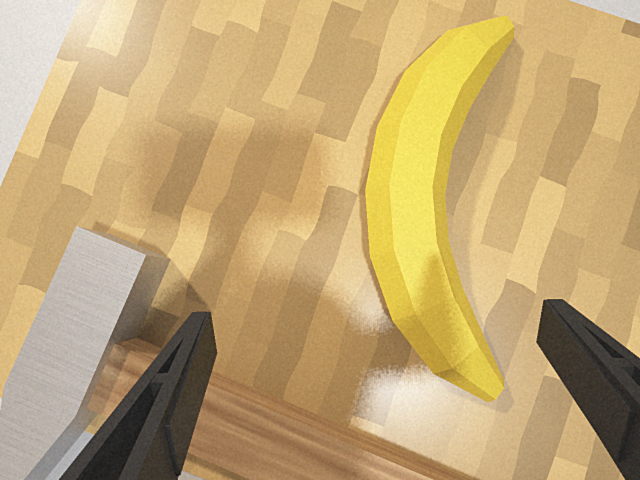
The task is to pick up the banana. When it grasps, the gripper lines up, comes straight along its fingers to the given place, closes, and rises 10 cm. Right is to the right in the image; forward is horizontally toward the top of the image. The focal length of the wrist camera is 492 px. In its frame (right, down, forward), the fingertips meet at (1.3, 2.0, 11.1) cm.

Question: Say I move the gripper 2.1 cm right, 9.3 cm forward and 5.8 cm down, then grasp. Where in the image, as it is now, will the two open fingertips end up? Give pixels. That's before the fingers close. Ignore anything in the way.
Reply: (314, 55) and (518, 46)

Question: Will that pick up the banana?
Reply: No

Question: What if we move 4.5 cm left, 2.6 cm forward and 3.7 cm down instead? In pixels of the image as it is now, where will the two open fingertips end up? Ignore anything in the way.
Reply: (99, 234) and (336, 225)

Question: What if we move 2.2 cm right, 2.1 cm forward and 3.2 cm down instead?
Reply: (314, 249) and (564, 239)

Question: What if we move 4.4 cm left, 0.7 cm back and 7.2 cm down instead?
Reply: (141, 333) and (337, 326)

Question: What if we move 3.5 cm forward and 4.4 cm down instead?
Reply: (248, 208) and (476, 199)

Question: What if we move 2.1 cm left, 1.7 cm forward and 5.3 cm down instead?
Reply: (189, 265) and (406, 257)

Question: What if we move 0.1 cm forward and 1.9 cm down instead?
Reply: (231, 323) and (508, 314)

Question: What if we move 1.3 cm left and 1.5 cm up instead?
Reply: (131, 339) and (505, 326)

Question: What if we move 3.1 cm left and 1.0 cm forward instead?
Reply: (81, 289) and (400, 278)
